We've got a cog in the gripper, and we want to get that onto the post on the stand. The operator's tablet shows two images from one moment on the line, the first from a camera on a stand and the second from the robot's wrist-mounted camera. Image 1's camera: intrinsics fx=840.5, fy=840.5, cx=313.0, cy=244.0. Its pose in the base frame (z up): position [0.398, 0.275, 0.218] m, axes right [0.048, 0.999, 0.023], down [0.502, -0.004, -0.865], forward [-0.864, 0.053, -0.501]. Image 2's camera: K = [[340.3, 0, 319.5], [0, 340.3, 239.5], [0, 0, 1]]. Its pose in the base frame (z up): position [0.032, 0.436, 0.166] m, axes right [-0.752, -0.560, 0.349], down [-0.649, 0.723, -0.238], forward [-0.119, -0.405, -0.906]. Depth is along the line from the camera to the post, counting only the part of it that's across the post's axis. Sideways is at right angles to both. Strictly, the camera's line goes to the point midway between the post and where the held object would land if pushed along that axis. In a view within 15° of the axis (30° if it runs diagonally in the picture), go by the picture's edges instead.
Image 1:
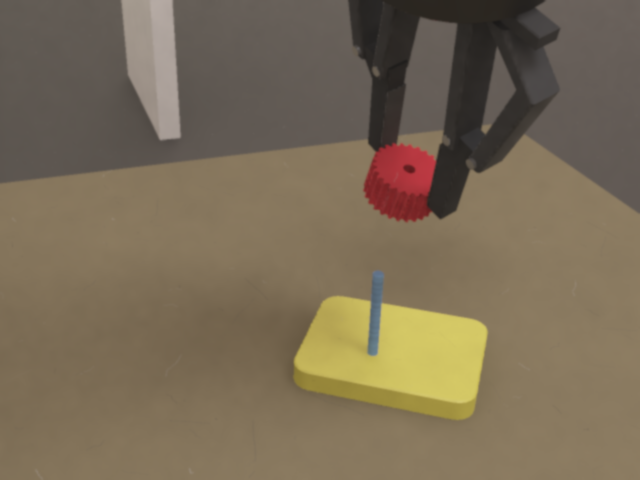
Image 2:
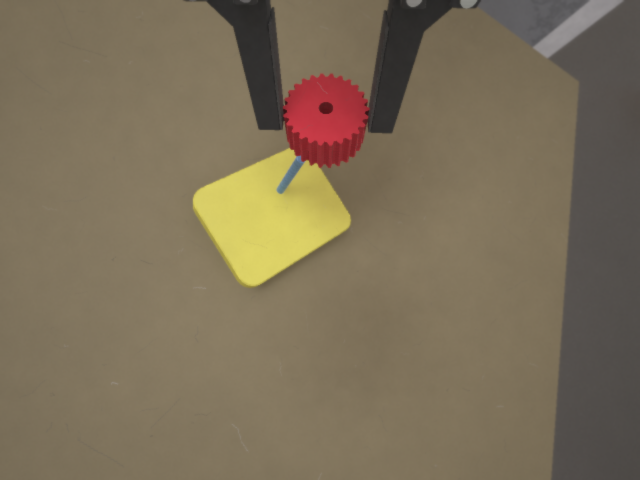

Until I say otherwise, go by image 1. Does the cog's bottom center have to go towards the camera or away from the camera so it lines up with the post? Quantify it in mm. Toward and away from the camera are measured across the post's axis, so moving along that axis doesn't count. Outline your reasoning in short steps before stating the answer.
Image 1: bottom at [398, 195], post at [378, 273]
Image 2: bottom at [325, 133], post at [301, 158]
Let g be the gap along the axis, d the offset away from image 1's camera, and s the offset to the right in image 1
s ≈ 7.0 mm
In image 1 it looks 37.5 mm out along the axis: 0.85 g + 0.53 d - 0.01 s = 37.5
In image 2 it looks 2.9 mm across the axis (right is positive): 0.95 d - 0.3 s = 2.9
Solving: g = 40.9 mm, d = 5.3 mm
Answer: 5.3 mm towards

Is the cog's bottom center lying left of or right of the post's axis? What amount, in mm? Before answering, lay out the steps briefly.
Bottom at [398, 195], post at [378, 273]
Gap along the axis ≈ 41.0 mm
Pushed straight on, it lands at [392, 268]
Its miss has a component of 14.1 px right
Scale that way ≈ 2.02 px/mm
Offset = 14.1 / 2.02 = 7.0 mm
Answer: 7.0 mm right

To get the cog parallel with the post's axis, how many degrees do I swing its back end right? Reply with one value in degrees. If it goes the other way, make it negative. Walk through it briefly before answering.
Bottom at [398, 195]
10 mm back along its center line: [404, 180]
If it were straight, that would be at [400, 176]
The difference has a component of 4.6 px right
At about 2.15 px/mm, that's 4.6 / 2.15 = 2.1 mm
Its back end leans asin(2.1 / 10) = 12° that way, so its bottom points left
Answer: -12

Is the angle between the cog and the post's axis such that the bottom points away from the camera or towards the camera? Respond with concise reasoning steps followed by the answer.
Bottom at [398, 195]
10 mm back along its center line: [404, 180]
If it were straight, that would be at [400, 176]
The difference has a component of 2.5 px towards the camera
At about 0.92 px/mm, that's 2.5 / 0.92 = 2.7 mm
Its back end leans asin(2.7 / 10) = 16° that way, so its bottom points away from the camera
Answer: Away
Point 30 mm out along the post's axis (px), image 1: [382, 219]
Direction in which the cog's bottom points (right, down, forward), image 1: [-0.20, 0.66, 0.73]
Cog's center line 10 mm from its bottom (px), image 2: [325, 119]
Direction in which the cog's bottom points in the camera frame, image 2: [0.00, 0.30, 0.95]
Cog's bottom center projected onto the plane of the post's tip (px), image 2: [298, 171]
